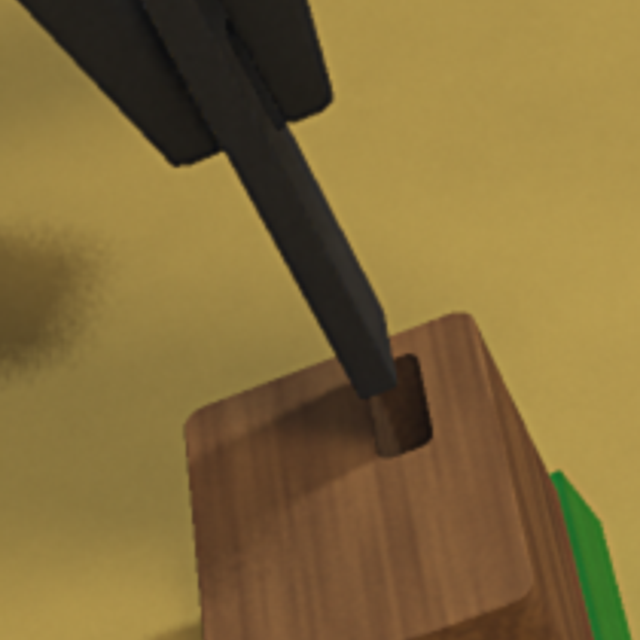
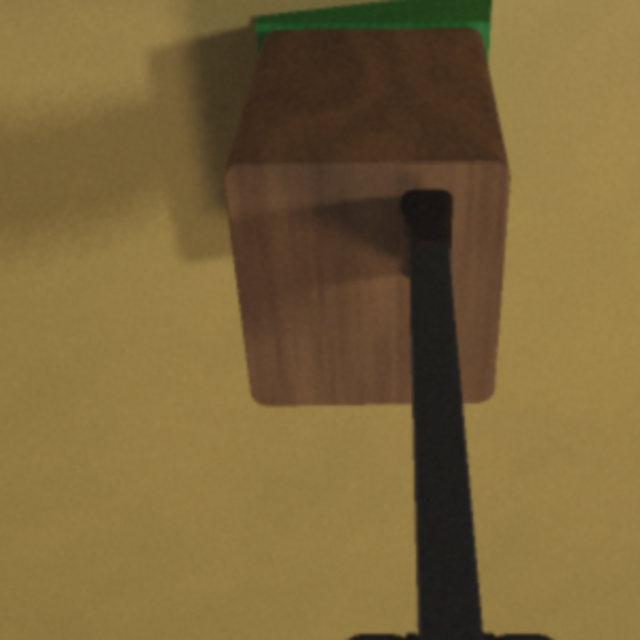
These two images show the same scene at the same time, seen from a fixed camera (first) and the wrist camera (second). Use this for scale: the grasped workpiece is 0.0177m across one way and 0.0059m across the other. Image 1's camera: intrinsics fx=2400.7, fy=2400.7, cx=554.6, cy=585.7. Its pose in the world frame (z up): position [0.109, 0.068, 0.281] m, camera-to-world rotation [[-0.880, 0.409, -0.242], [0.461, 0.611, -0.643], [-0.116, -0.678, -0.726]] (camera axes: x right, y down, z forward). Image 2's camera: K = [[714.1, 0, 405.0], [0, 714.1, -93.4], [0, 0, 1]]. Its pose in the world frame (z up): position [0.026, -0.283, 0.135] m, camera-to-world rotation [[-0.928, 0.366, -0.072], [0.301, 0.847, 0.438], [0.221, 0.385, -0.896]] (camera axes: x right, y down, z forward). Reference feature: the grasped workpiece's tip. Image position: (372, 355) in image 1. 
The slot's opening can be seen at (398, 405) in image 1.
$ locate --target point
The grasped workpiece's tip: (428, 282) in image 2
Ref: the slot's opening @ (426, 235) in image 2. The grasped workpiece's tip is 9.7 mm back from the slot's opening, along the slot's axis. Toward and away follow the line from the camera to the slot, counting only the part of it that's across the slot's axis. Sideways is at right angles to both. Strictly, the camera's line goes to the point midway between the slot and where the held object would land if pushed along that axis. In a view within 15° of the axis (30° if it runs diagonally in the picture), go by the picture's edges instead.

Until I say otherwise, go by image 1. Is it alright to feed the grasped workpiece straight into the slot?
Yes. It's lined up and straight, so guide it straight in.
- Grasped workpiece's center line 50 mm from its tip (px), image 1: (227, 82)
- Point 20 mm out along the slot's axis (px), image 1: (345, 307)
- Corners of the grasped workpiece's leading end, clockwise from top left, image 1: (346, 322), (384, 308), (399, 388), (360, 403)
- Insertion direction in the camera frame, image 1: [0.31, 0.62, 0.72]
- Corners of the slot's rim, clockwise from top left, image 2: (400, 189), (453, 189), (450, 278), (400, 279)
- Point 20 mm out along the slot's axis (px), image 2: (432, 349)
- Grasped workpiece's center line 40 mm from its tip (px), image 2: (447, 617)
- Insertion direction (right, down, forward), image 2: [-0.02, -0.39, 0.92]
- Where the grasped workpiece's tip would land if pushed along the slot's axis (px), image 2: (426, 231)
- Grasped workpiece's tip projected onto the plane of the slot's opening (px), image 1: (397, 401)

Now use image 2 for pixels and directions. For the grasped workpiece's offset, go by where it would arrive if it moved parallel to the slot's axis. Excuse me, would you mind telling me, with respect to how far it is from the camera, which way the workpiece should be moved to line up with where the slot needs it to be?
Farther from the camera

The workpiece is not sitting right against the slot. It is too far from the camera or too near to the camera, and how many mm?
Too near to the camera, by 1 mm.
